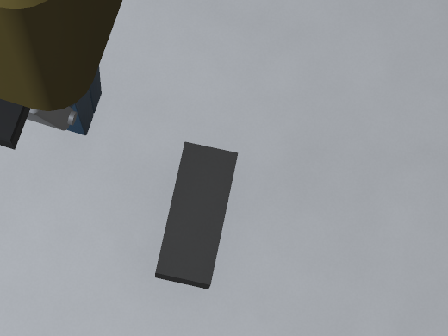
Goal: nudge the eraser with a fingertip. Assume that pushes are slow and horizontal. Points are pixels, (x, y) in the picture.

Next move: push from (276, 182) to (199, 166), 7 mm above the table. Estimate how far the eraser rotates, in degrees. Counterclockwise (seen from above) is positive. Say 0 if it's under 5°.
37
